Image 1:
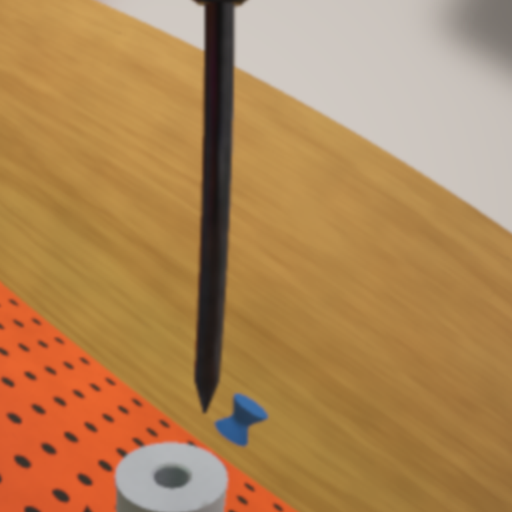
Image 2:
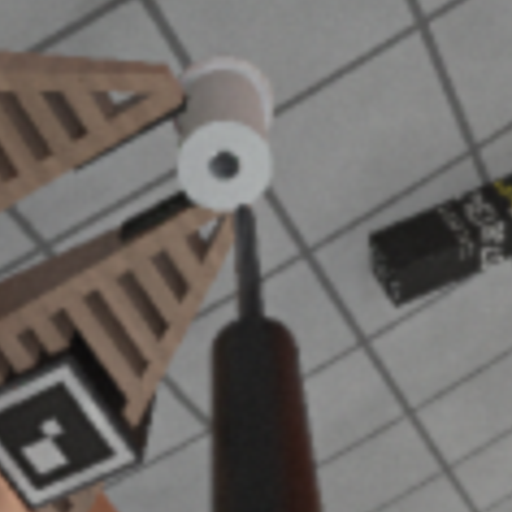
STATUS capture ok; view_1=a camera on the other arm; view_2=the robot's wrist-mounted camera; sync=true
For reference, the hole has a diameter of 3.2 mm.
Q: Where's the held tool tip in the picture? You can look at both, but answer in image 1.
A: (204, 412)
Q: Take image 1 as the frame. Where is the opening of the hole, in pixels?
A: (171, 475)
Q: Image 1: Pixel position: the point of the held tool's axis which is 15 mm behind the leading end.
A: (214, 240)
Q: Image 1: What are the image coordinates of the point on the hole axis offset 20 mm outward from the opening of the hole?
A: (179, 260)
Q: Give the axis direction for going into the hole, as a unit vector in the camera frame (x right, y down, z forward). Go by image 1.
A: [0.00, 0.96, 0.27]
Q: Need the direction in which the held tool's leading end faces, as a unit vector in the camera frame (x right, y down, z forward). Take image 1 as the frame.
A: [0.00, 0.96, 0.27]
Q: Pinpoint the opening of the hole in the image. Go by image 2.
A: (224, 166)
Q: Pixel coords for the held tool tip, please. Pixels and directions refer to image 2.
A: (242, 204)
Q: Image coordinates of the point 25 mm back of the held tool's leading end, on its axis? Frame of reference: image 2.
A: (250, 306)
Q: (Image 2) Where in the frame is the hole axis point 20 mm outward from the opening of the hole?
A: (227, 234)
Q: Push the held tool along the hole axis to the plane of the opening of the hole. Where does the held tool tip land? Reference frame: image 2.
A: (241, 184)
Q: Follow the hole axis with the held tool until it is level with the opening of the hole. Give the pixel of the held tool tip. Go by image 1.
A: (200, 471)
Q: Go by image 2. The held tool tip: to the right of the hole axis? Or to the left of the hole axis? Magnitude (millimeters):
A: 1.6 mm right
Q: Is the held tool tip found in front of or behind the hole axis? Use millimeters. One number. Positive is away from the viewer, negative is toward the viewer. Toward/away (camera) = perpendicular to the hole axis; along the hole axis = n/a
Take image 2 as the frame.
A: 2.1
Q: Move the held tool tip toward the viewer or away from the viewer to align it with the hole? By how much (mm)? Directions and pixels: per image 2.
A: 2.1 mm toward
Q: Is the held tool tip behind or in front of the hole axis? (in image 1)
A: behind
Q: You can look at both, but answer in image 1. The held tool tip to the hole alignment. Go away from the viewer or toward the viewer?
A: toward
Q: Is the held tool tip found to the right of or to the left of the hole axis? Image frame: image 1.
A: right
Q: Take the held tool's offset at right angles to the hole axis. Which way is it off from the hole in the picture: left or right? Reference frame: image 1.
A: Right
